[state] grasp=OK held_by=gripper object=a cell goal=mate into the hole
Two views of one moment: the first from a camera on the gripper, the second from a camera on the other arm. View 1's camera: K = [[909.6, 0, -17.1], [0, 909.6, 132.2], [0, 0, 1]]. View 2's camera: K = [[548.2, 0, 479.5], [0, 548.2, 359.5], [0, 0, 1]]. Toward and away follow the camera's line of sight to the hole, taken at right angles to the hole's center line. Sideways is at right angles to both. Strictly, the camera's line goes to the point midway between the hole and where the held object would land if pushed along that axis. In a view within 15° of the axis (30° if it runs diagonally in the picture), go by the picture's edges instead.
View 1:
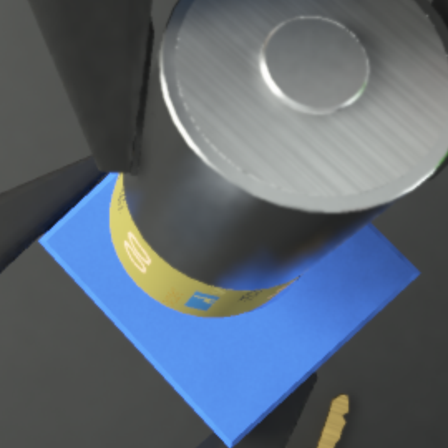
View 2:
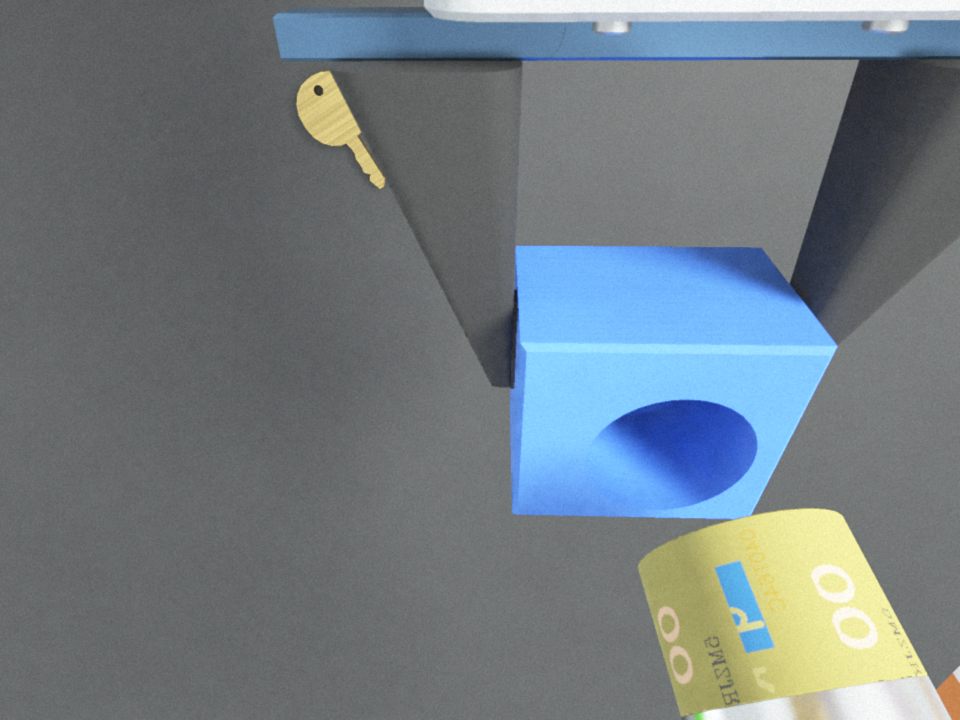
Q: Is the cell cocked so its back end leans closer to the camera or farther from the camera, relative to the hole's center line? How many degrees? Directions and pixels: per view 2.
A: Farther, 16.5°

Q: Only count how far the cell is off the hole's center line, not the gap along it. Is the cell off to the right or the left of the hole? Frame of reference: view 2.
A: It's off to the right.

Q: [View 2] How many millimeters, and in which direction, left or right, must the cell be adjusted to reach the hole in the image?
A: 6.3 mm, left

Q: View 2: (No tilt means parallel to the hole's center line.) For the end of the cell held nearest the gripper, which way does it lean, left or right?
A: right

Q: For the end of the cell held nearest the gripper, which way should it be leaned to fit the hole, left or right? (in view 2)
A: left

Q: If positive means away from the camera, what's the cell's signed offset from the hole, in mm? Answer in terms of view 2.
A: -1.8 mm

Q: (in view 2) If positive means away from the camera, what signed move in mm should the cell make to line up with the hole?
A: +1.8 mm
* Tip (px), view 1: [205, 222]
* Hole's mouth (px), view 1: [225, 226]
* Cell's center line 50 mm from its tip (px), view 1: [284, 106]
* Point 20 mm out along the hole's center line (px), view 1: [242, 226]
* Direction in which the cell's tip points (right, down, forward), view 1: [0.03, 0.37, 0.93]
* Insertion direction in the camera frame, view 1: [0.11, 0.10, 0.99]
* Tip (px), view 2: [735, 545]
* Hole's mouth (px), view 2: [669, 460]
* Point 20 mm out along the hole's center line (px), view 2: [696, 548]
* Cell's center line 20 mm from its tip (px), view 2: [791, 682]
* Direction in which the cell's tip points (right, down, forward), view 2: [-0.13, -0.80, 0.59]
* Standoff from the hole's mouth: 21.9 mm
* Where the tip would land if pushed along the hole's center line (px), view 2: [699, 446]
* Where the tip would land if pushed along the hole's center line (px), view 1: [191, 222]
